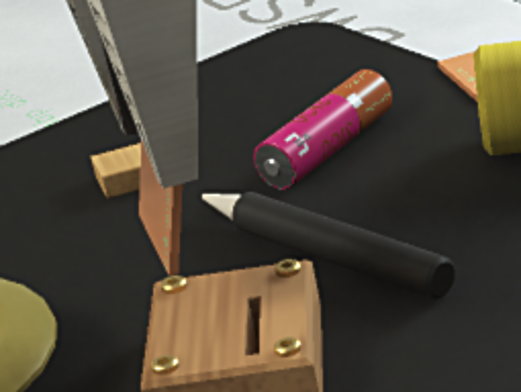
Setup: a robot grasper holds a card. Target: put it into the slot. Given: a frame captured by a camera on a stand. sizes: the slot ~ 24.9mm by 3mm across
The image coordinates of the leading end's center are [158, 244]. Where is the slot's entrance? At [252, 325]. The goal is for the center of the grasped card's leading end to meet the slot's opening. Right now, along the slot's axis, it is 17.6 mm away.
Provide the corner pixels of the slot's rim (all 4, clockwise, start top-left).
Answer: [247, 298], [260, 296], [258, 353], [245, 355]
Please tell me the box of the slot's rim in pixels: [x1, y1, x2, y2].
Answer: [245, 296, 260, 355]
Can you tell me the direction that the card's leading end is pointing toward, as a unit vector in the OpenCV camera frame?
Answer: [-0.17, 0.75, 0.64]
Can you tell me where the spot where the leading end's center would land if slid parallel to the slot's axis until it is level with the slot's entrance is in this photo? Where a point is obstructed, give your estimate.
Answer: [175, 310]
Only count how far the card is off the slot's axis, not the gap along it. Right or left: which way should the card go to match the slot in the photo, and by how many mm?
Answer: Right, 16.4 mm
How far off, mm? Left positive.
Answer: 16.4 mm
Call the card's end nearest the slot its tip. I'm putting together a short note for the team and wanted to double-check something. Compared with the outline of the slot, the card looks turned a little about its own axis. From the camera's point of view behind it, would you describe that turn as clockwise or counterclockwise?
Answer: Counterclockwise
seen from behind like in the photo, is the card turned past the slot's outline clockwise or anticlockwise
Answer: anticlockwise
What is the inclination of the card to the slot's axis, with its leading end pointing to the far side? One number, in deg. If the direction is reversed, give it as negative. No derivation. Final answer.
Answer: 9
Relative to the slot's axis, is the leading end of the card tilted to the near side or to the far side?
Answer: far side
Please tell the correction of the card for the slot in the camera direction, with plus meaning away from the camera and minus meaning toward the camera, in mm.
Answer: -14.5 mm
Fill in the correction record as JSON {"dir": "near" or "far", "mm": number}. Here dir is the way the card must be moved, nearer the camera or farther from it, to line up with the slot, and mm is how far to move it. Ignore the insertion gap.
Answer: {"dir": "near", "mm": 14.5}
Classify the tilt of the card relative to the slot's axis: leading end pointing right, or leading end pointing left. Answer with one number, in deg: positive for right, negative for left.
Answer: -13
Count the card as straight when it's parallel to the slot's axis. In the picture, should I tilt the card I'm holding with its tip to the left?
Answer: No
